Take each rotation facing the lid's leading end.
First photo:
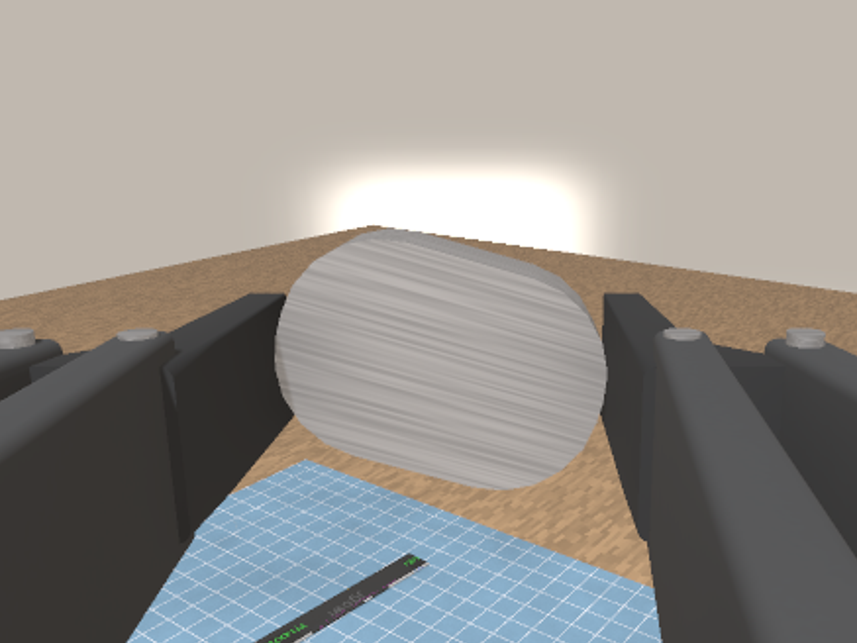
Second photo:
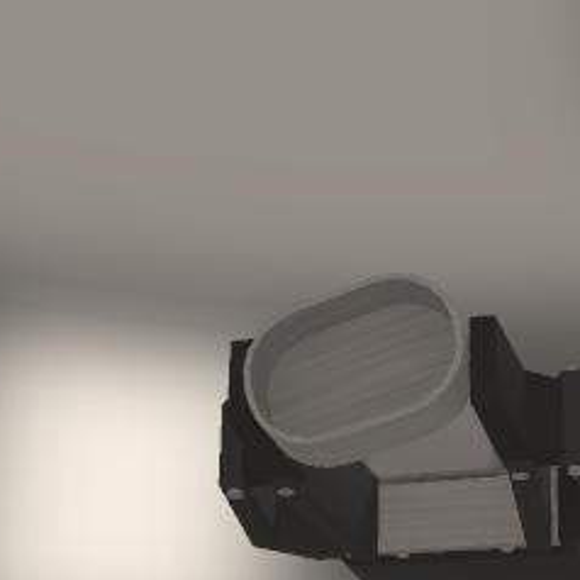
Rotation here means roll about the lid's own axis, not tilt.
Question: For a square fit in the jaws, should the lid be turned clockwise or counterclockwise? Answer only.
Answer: clockwise

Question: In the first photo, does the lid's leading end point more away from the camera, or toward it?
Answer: away
